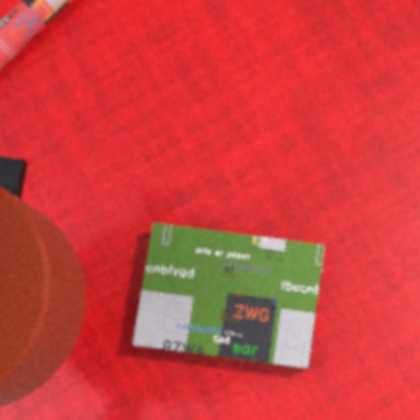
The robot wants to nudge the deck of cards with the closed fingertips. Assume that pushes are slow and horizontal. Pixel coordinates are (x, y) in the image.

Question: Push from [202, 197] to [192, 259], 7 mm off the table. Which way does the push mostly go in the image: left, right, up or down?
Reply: down

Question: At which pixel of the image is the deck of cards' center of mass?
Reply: [231, 296]

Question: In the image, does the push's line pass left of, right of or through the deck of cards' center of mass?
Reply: Left of it

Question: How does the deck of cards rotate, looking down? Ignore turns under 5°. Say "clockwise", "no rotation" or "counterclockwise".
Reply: counterclockwise
